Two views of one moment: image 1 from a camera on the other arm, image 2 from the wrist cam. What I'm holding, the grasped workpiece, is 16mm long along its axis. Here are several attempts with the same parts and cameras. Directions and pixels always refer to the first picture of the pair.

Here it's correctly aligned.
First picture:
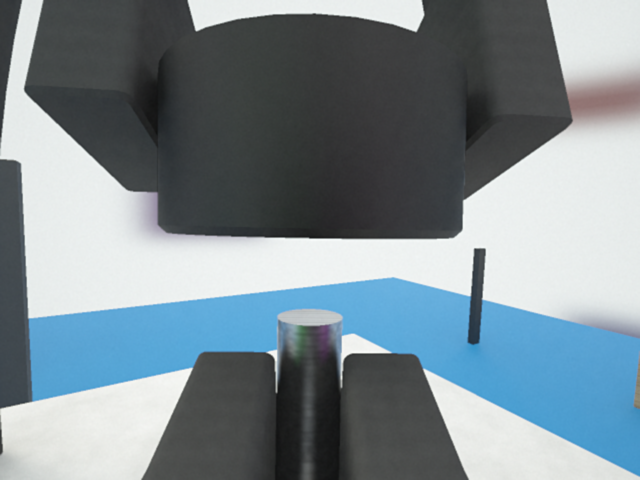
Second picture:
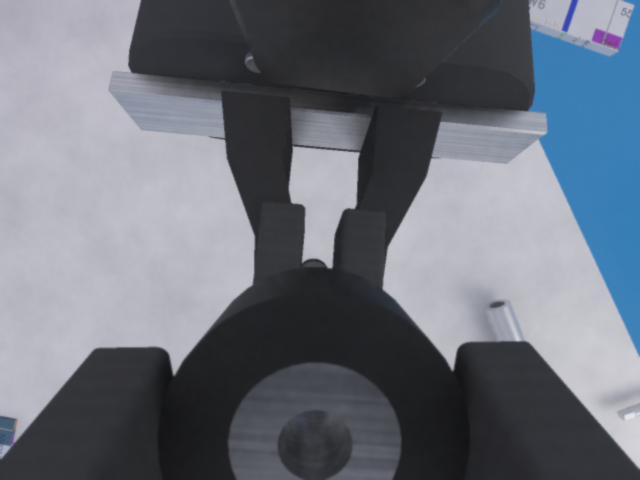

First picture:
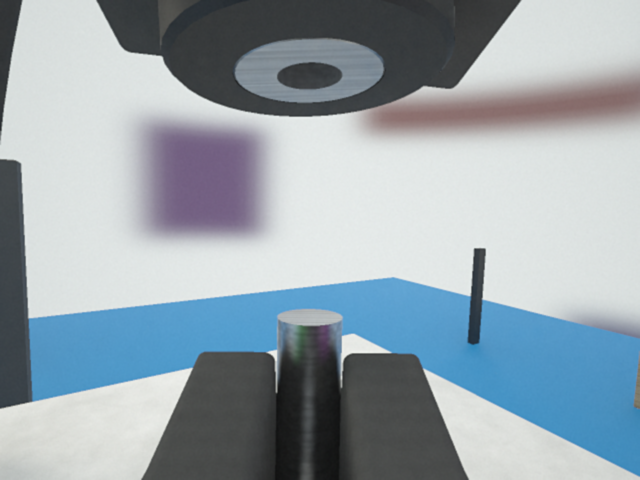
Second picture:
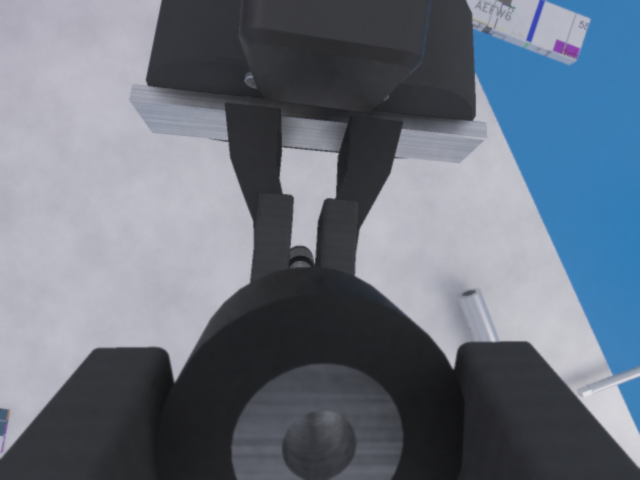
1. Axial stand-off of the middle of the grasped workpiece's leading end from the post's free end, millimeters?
30.0 mm
